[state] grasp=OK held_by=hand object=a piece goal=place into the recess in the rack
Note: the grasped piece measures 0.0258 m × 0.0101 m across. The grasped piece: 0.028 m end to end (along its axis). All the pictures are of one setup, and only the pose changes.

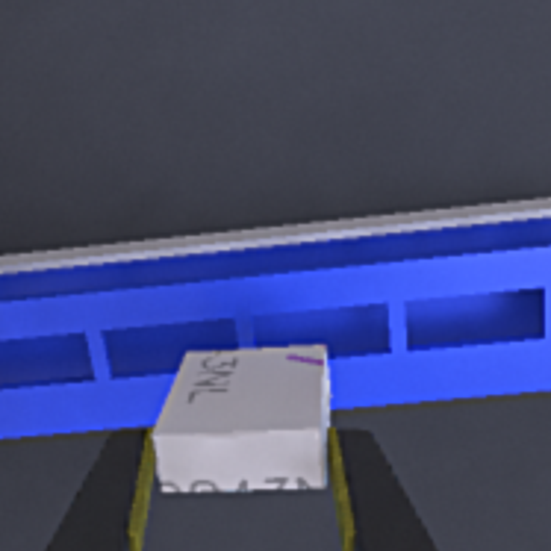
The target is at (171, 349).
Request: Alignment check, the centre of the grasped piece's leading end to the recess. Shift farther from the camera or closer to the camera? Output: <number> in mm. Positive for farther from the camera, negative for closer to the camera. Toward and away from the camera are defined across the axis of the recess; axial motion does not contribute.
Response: 4.4
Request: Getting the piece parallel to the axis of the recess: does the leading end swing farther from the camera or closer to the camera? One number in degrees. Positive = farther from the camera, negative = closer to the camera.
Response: -1.6

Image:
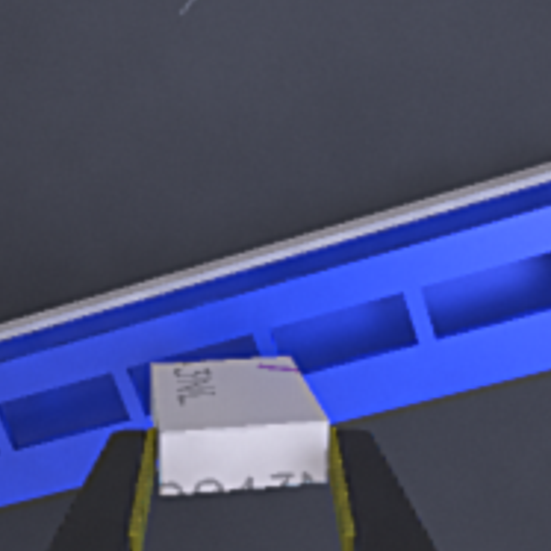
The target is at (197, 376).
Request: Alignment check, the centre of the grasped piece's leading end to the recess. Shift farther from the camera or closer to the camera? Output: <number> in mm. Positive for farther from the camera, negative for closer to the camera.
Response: 5.0
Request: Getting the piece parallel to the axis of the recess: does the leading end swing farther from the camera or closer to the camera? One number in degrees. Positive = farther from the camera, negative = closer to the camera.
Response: -9.0

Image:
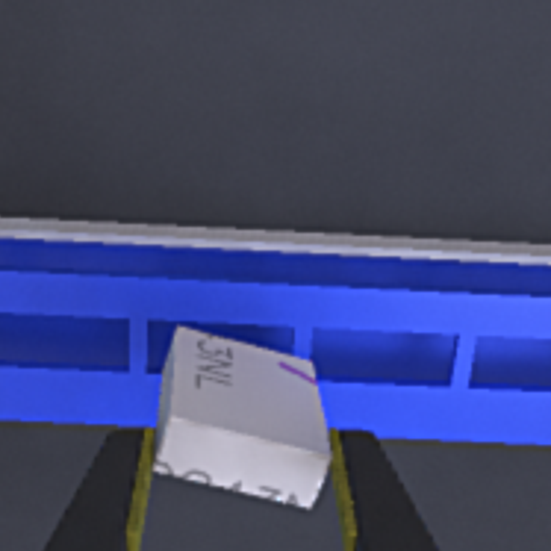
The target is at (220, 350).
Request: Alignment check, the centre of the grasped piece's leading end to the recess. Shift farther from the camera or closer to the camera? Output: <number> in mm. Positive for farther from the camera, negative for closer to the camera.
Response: -2.8
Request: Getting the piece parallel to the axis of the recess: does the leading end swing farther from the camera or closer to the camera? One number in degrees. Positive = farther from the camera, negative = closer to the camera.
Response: 0.1

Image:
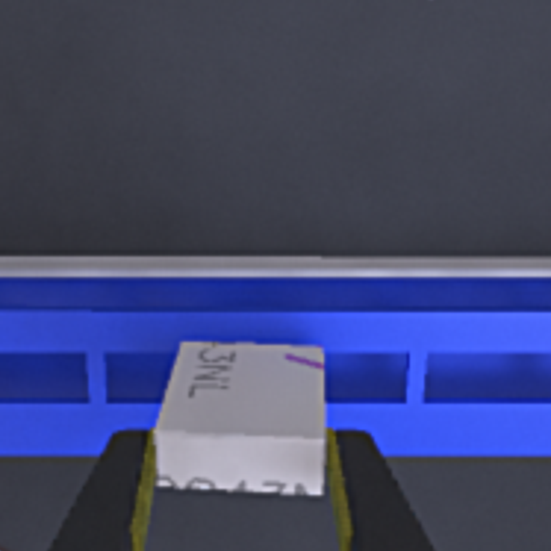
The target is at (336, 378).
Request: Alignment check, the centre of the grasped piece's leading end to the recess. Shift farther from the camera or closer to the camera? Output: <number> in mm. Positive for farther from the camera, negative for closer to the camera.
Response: 5.8

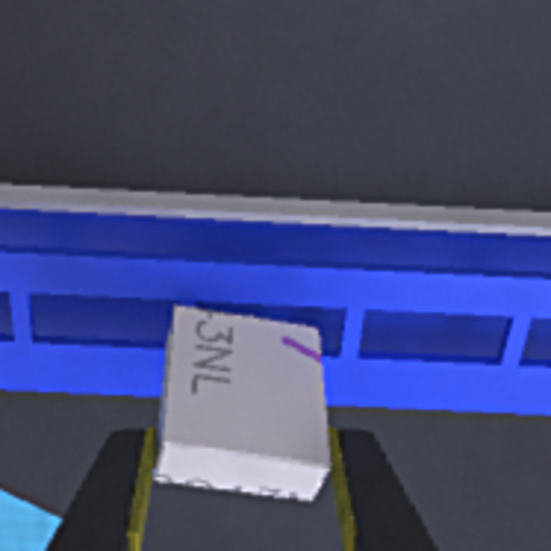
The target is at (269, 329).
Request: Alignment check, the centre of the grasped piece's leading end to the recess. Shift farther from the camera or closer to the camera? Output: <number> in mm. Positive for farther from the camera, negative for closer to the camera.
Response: 0.3
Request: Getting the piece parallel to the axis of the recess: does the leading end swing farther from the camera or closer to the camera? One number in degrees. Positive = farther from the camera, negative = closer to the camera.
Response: 10.1

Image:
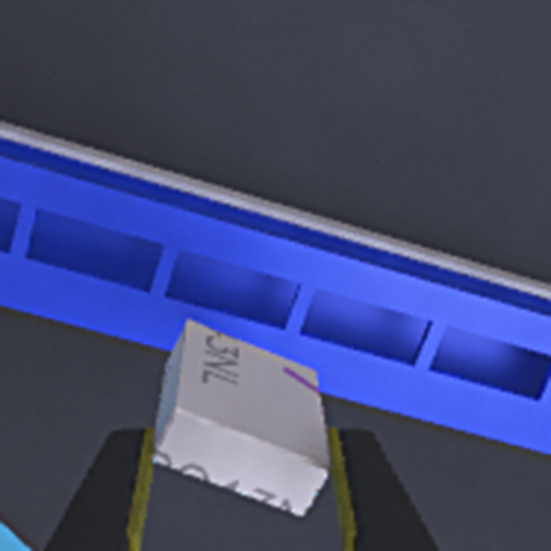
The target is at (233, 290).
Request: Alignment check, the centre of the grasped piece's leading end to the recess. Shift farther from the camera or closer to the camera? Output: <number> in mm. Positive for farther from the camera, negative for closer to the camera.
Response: -5.6
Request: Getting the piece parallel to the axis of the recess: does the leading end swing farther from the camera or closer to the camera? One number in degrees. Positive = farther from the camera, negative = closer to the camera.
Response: 4.0

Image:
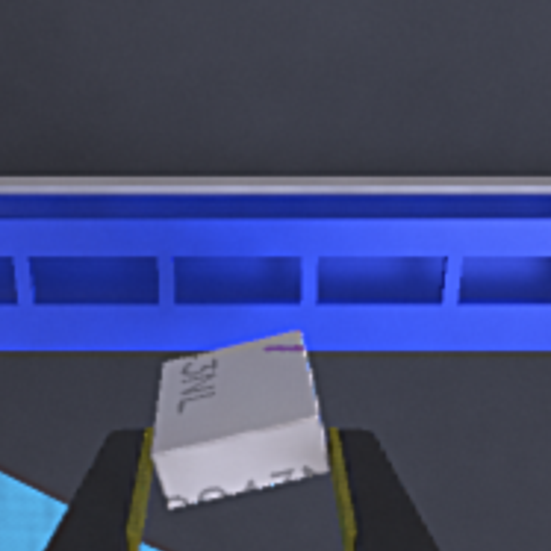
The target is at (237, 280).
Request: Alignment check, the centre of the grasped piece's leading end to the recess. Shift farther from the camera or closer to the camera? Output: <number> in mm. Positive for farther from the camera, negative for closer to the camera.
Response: -6.0
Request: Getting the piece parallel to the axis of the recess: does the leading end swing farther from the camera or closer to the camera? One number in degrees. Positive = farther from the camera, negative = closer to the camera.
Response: -3.2

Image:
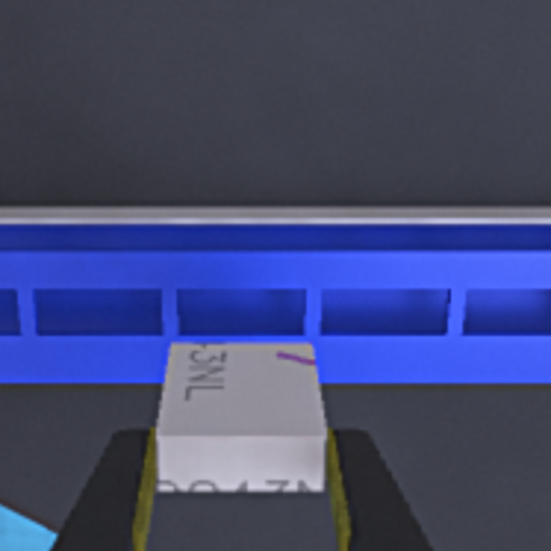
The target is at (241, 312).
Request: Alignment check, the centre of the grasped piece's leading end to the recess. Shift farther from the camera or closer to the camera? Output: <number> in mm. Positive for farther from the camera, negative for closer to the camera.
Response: 0.0
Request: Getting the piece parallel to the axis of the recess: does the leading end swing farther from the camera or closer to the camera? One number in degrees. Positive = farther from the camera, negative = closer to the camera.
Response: 0.0
